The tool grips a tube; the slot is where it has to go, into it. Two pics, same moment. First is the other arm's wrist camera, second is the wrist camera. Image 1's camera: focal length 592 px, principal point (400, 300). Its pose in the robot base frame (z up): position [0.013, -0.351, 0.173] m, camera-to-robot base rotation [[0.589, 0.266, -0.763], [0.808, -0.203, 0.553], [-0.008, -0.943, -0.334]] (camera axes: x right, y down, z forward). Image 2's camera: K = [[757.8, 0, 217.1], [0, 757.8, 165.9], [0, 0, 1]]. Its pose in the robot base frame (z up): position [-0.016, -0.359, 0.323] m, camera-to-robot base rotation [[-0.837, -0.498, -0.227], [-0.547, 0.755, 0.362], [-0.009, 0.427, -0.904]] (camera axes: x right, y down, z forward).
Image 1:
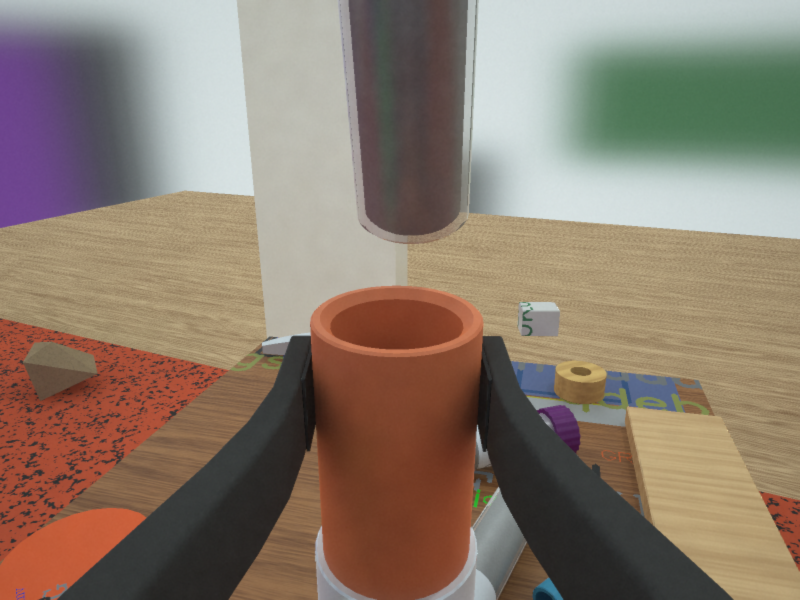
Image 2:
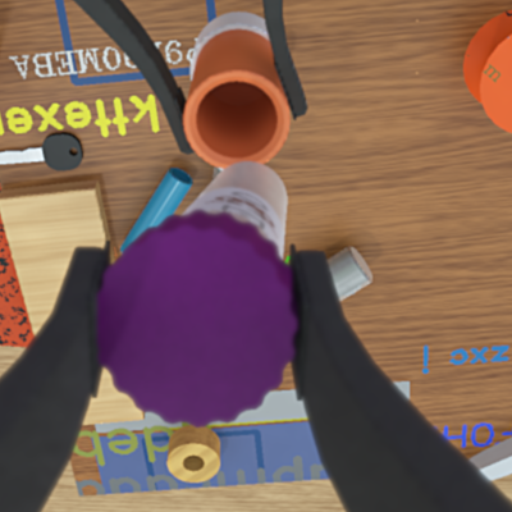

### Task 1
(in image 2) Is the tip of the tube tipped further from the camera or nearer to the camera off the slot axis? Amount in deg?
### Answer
17 degrees further

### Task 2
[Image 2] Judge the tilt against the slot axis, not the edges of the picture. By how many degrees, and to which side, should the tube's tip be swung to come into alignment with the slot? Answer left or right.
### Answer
4 degrees, left

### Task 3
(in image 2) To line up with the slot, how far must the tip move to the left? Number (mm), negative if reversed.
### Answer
3.2

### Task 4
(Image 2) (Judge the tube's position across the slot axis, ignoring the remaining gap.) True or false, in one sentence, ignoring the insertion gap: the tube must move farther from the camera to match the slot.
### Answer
False, it must not move farther from the camera.

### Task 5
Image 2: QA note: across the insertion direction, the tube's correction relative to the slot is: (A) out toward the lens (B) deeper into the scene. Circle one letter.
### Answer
A
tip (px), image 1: (412, 216)
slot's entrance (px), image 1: (396, 315)
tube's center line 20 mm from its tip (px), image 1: (410, 107)
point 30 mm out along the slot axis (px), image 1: (397, 121)
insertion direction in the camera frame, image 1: [0.00, 0.93, 0.37]
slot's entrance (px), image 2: (236, 122)
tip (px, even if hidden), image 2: (248, 199)
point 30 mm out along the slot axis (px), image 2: (235, 167)
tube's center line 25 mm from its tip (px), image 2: (240, 216)
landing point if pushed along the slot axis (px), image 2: (248, 180)
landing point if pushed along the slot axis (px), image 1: (412, 279)

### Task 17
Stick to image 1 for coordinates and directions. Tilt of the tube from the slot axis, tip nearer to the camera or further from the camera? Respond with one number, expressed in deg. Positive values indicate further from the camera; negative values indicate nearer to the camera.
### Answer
17
